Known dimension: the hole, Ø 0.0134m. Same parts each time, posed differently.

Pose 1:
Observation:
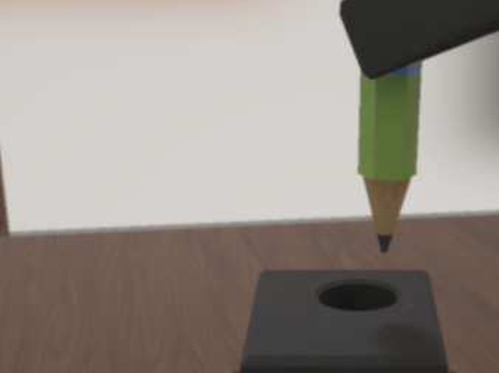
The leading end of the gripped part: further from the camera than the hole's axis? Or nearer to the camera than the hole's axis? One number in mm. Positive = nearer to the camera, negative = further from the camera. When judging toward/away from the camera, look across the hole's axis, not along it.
7.9

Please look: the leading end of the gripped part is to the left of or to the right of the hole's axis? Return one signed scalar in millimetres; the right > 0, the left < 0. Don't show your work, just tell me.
4.2
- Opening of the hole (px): (357, 294)

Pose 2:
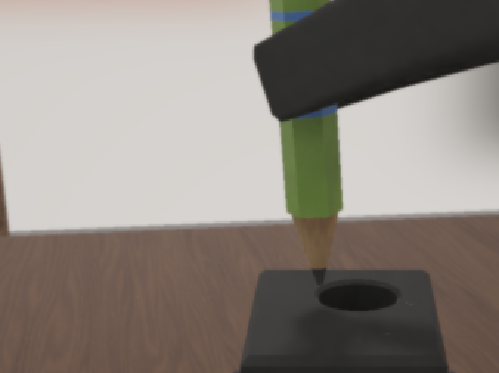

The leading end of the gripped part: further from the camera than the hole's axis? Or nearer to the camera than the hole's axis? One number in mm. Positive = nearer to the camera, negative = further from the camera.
4.5

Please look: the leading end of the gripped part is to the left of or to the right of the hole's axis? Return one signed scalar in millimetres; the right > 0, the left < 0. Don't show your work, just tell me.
-6.3
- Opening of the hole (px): (357, 294)

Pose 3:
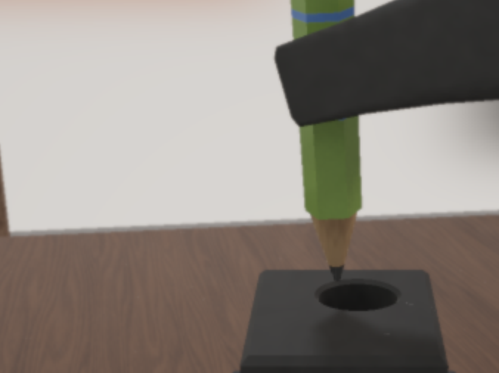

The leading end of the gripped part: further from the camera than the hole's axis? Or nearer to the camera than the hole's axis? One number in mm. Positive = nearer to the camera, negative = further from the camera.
5.4

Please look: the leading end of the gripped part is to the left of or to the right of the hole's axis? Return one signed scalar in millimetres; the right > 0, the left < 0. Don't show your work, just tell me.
-3.4
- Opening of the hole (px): (357, 294)

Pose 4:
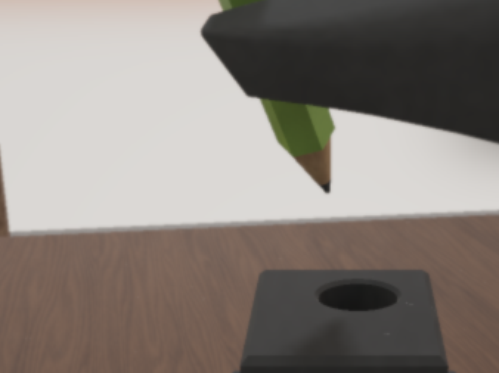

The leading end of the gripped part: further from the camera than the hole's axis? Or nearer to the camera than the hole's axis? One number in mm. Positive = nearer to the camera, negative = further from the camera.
2.7

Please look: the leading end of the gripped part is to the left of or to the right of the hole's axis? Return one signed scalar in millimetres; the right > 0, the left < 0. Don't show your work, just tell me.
-4.9
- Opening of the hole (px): (357, 294)
